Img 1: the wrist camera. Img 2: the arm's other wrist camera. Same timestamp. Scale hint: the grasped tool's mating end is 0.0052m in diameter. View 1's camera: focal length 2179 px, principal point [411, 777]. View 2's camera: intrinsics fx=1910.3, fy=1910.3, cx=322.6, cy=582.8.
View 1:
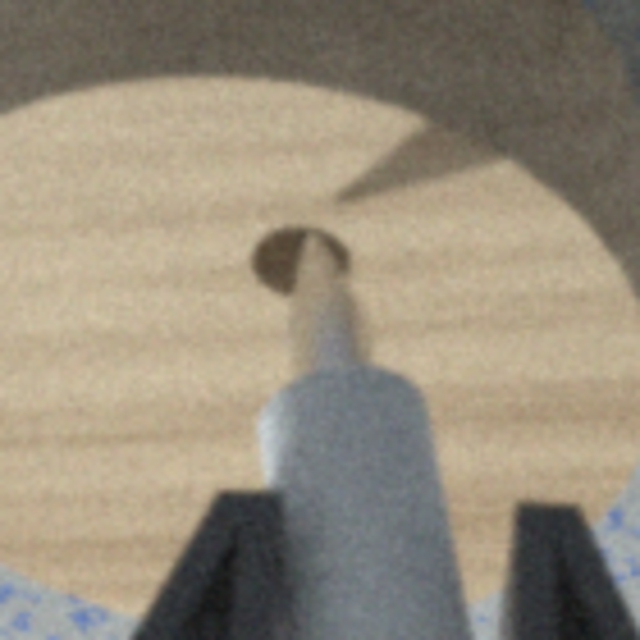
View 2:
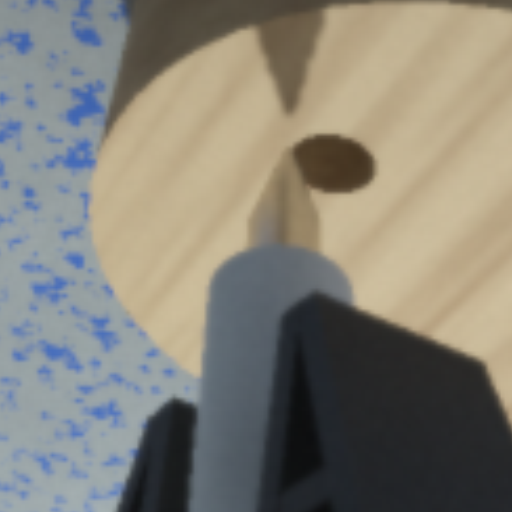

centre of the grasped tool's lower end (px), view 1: [312, 236]
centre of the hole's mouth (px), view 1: [302, 263]
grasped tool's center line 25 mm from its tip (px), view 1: [366, 557]
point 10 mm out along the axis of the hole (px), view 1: [292, 381]
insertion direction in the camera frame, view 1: [0.03, -0.85, 0.52]
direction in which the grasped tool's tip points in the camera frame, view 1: [-0.15, -0.85, 0.51]
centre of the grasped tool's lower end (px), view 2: [288, 151]
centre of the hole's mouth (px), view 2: [332, 164]
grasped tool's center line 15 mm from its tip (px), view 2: [280, 297]
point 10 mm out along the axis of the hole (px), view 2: [314, 270]
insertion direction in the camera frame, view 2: [0.13, -0.87, 0.47]
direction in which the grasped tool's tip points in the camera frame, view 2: [0.02, -0.80, 0.60]
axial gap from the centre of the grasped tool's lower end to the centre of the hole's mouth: 2 mm
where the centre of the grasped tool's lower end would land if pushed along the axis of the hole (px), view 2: [292, 132]
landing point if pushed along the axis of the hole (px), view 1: [313, 215]
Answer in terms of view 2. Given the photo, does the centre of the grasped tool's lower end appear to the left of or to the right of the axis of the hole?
left
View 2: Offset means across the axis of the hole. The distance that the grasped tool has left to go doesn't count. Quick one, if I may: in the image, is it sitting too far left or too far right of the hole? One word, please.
left
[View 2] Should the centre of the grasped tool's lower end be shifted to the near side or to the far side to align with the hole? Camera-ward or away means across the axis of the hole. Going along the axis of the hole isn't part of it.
far side
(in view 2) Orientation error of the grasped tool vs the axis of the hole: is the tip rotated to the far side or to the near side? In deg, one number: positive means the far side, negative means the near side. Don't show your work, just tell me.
8.8
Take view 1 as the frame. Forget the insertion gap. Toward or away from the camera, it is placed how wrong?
Too much toward the camera
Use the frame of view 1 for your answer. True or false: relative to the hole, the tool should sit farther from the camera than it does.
True
